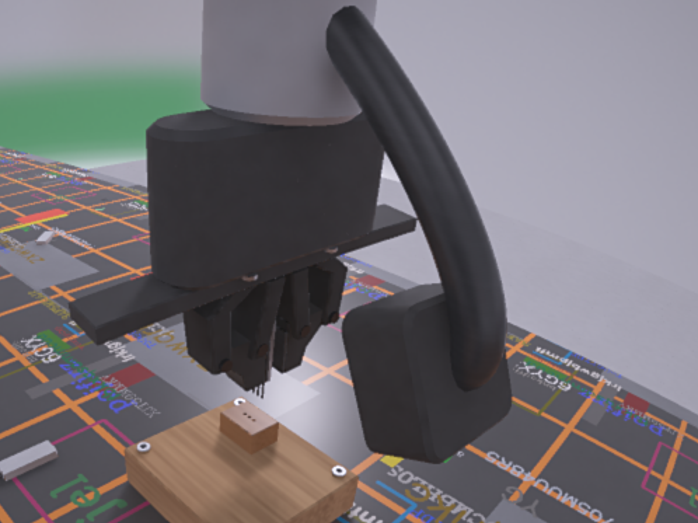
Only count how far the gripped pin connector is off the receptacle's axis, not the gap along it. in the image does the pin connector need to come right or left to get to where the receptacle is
left

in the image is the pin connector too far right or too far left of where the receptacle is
too far right

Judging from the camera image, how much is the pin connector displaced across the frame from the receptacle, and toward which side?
2.6 mm toward the right

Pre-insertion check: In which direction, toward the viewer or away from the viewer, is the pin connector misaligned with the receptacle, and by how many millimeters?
Away from the viewer, 2.4 mm

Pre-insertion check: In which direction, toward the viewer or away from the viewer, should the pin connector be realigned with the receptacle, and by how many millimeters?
Toward the viewer, 2.4 mm
